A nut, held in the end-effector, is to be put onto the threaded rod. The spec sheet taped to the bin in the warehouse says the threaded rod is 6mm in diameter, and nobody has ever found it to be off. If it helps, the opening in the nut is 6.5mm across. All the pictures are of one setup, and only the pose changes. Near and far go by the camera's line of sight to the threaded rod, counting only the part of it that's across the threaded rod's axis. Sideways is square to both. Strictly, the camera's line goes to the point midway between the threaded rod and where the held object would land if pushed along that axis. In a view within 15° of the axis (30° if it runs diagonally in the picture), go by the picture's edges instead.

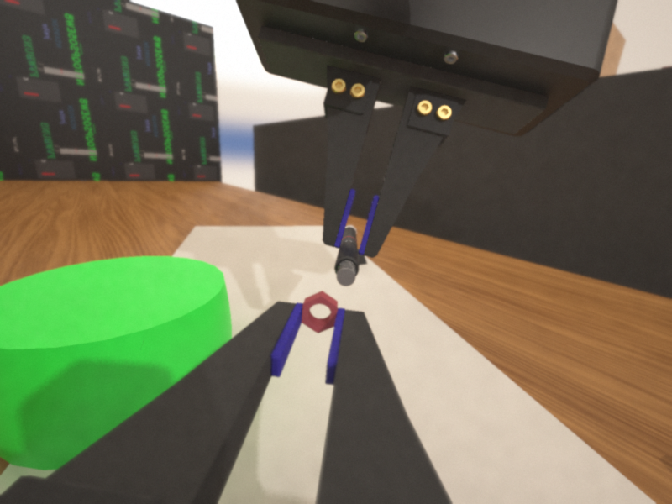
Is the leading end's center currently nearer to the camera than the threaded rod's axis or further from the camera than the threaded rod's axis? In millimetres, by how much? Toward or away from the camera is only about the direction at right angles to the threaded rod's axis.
further, 9.6 mm

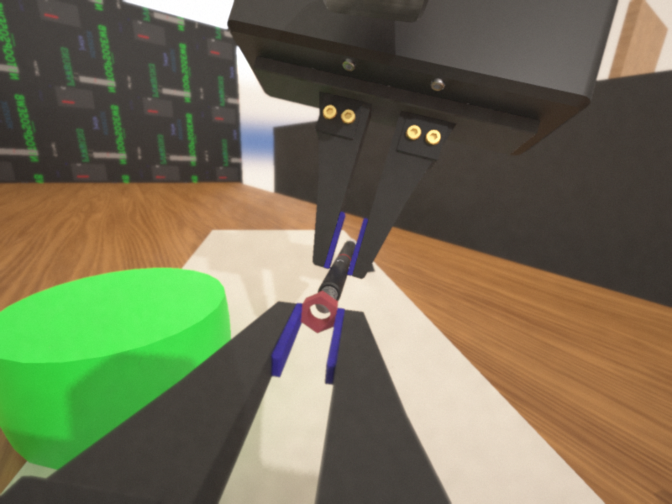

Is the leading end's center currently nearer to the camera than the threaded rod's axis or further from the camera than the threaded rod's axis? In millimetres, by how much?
nearer, 1.4 mm

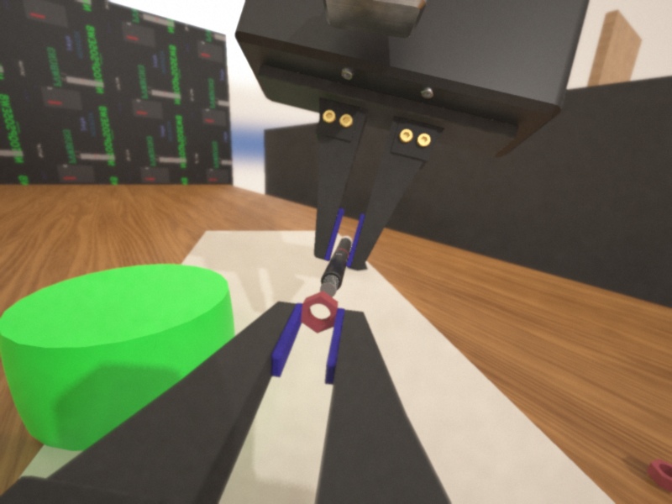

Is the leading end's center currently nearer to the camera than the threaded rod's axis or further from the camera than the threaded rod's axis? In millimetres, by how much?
0.0 mm

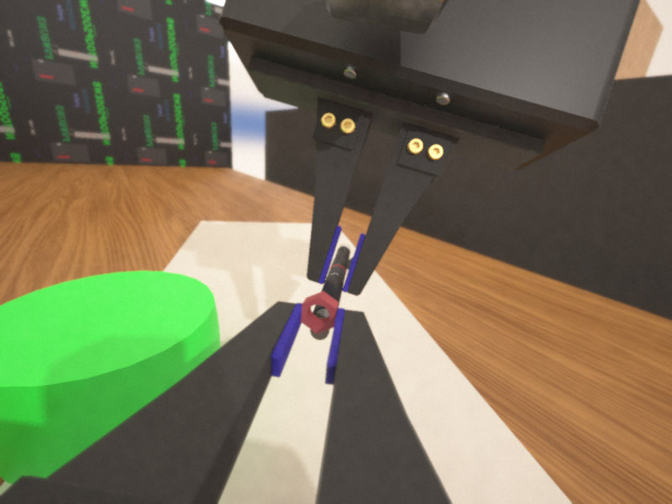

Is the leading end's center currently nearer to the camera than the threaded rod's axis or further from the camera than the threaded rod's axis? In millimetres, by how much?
nearer, 8.1 mm

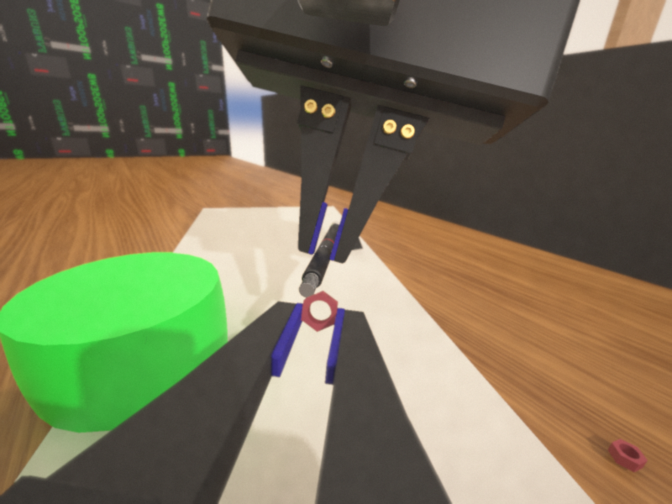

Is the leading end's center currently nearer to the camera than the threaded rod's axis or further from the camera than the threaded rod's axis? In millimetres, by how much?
nearer, 5.5 mm

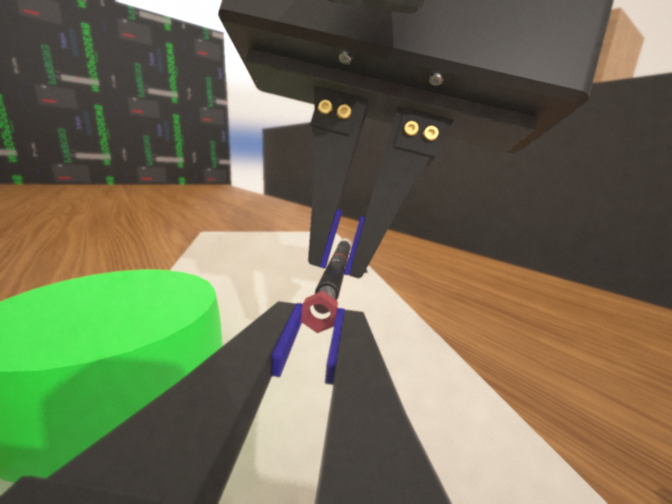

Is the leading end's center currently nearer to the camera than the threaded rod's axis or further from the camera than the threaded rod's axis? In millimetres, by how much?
further, 0.2 mm

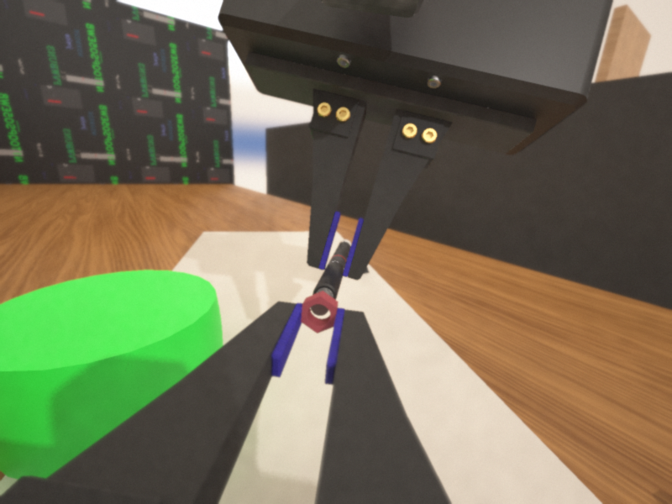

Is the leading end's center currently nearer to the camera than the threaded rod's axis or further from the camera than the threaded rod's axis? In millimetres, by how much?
nearer, 1.1 mm

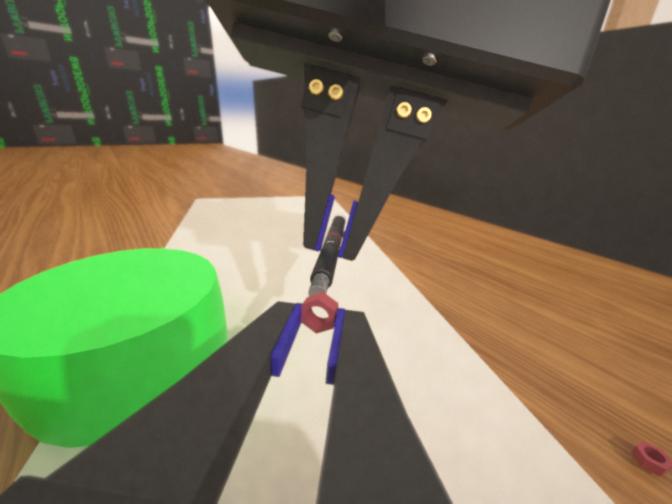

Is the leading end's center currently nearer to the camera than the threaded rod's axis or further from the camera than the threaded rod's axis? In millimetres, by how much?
nearer, 1.0 mm
